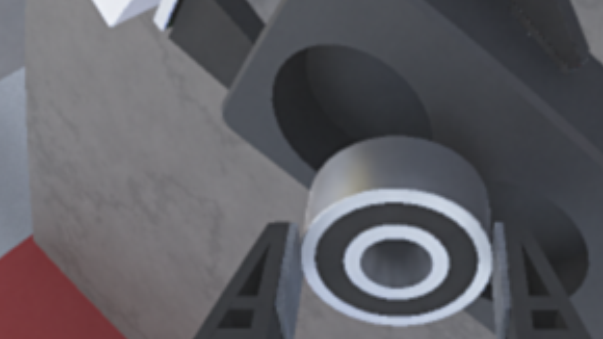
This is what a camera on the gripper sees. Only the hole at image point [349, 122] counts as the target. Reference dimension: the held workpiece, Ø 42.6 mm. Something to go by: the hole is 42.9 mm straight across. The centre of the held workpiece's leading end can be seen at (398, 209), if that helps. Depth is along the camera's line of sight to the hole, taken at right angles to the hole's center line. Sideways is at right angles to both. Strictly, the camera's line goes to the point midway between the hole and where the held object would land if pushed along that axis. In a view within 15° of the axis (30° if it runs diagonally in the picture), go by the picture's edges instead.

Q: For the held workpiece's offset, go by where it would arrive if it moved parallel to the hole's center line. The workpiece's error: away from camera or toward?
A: Away from the camera.

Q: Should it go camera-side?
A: Yes.

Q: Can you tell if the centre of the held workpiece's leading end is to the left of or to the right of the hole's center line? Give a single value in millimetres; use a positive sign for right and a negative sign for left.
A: 21.5

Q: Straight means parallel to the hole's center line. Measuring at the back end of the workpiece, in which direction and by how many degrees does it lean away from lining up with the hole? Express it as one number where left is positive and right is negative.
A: -18°

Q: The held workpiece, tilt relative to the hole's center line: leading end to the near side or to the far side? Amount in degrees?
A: 11° to the far side

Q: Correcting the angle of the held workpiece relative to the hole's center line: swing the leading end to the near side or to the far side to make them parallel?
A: near side
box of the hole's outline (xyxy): [271, 44, 432, 192]
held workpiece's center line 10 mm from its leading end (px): (397, 238)
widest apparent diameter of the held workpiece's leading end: 179 px
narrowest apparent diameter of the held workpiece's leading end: 134 px
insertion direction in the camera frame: [0.36, -0.69, 0.63]
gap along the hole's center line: 9.6 mm
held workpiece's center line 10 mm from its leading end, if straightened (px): (381, 236)
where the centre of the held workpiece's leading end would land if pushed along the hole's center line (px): (413, 184)
